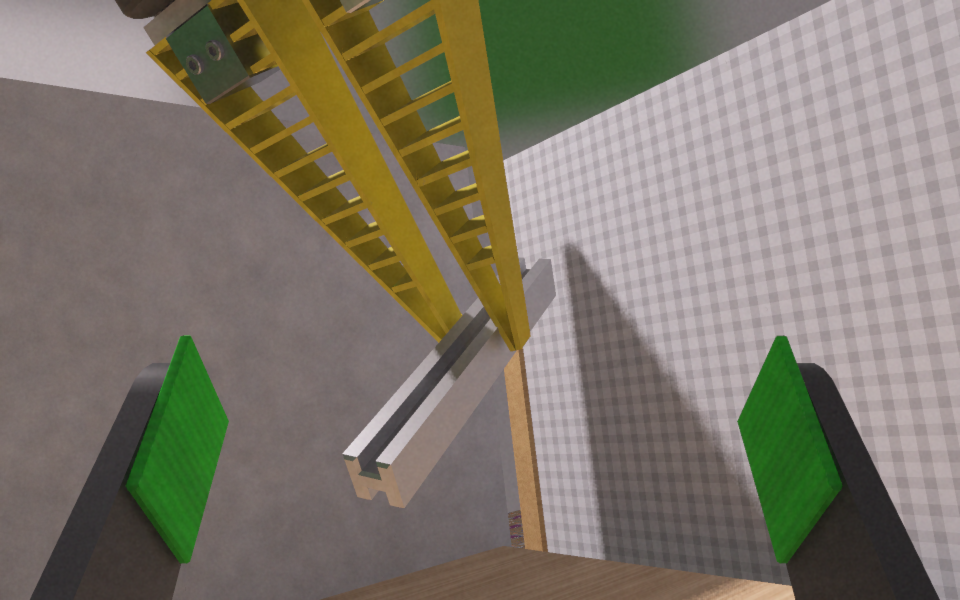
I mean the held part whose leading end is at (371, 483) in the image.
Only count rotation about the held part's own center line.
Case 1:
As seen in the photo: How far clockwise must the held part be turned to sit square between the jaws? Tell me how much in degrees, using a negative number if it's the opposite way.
-19

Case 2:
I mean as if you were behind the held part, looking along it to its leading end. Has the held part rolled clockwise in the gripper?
No
